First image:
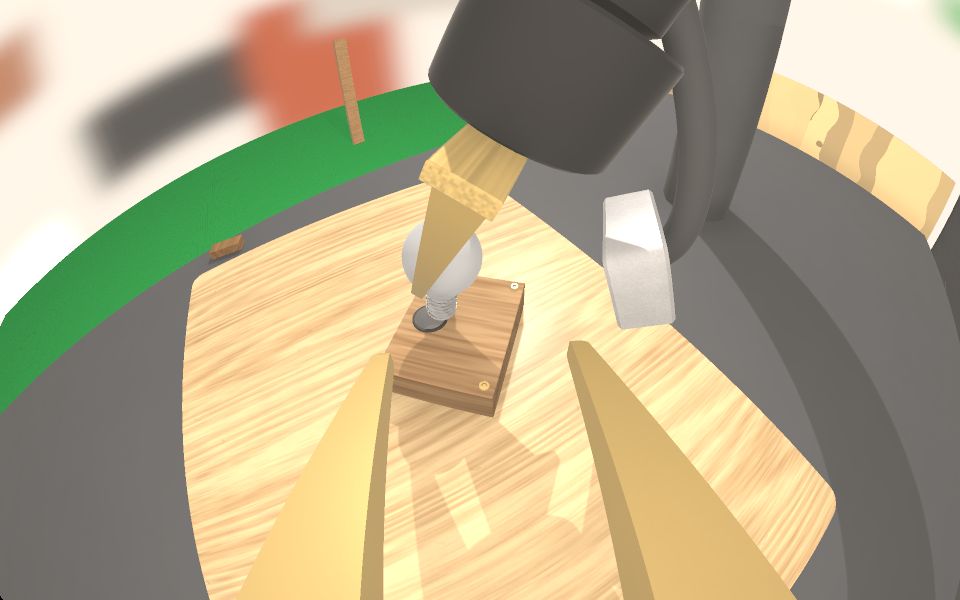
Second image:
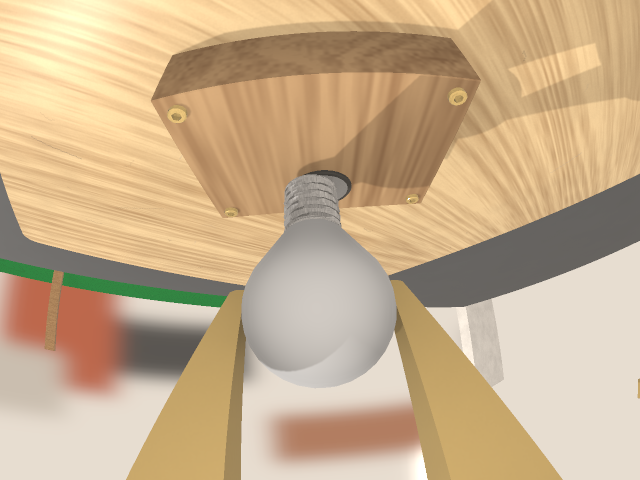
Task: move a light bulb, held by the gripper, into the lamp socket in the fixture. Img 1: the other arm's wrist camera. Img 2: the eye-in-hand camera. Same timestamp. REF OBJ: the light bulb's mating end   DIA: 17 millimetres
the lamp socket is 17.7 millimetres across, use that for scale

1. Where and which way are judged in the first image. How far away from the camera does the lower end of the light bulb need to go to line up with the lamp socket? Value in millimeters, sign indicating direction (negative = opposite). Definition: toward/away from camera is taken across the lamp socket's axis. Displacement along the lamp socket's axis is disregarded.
-0.5
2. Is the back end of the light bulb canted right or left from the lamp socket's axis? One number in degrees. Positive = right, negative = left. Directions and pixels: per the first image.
7
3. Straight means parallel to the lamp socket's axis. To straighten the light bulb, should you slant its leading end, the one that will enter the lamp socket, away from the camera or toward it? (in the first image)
toward
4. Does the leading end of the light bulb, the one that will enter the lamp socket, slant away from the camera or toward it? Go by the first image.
away
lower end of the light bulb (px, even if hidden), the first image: (441, 309)
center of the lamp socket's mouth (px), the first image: (429, 317)
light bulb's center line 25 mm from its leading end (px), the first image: (441, 277)
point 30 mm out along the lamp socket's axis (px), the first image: (421, 277)
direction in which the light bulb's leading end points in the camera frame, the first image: [-0.10, 0.68, 0.73]
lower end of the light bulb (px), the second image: (310, 191)
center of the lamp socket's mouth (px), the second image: (321, 190)
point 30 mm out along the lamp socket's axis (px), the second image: (329, 275)
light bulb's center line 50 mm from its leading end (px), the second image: (322, 352)
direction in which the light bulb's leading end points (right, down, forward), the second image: [-0.07, -0.85, 0.52]
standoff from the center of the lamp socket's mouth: 3.6 mm
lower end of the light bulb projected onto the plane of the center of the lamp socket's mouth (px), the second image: (309, 181)
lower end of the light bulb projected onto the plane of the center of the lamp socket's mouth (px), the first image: (442, 313)
